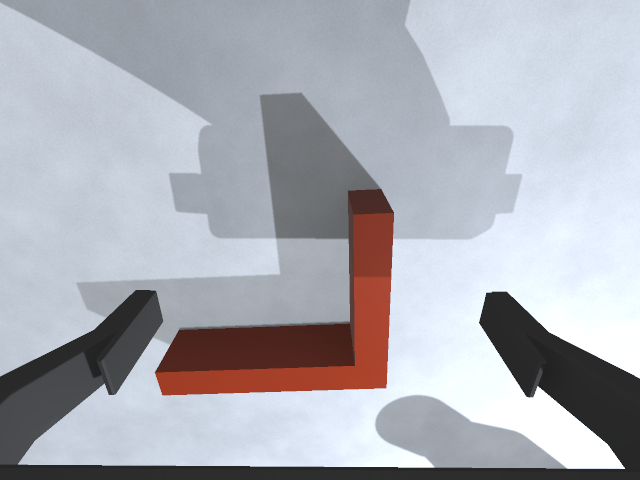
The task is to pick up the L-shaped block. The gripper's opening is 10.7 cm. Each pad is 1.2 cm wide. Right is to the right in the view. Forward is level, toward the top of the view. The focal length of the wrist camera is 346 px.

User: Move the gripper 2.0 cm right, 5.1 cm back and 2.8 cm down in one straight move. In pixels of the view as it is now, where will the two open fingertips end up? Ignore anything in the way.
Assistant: [250, 359] and [478, 361]

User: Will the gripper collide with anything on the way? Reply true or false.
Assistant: false
